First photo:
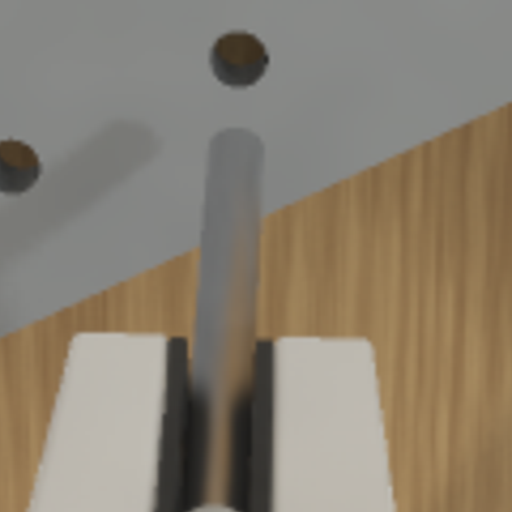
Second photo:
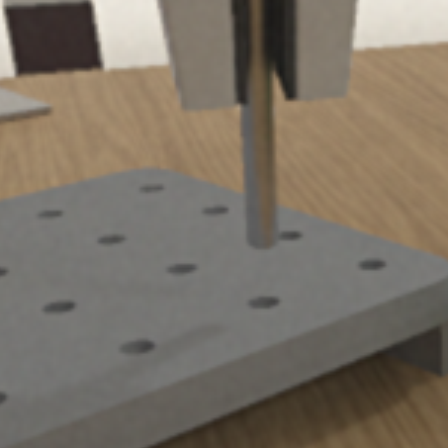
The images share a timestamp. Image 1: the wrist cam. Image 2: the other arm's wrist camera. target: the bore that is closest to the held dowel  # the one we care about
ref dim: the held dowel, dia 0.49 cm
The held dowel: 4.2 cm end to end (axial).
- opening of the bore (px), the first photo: (238, 59)
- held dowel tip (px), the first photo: (236, 149)
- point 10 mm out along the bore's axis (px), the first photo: (235, 89)
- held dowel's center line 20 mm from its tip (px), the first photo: (227, 309)
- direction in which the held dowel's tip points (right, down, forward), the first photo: [0.01, -0.60, 0.80]
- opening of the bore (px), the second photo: (263, 302)
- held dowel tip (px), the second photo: (262, 239)
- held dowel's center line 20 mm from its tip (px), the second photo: (258, 128)
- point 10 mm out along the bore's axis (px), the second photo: (257, 243)
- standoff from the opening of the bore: 12.3 mm
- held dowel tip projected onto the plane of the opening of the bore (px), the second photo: (270, 313)
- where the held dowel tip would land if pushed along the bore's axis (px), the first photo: (240, 109)

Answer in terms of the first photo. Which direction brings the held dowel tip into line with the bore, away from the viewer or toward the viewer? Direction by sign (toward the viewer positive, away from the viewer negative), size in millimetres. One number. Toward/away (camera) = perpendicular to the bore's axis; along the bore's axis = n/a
4.7

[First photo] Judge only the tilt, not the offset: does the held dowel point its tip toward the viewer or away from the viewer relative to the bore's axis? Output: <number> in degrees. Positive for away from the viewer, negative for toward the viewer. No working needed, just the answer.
-21

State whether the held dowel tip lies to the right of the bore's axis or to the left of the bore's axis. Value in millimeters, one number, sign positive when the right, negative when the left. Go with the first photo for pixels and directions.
0.6
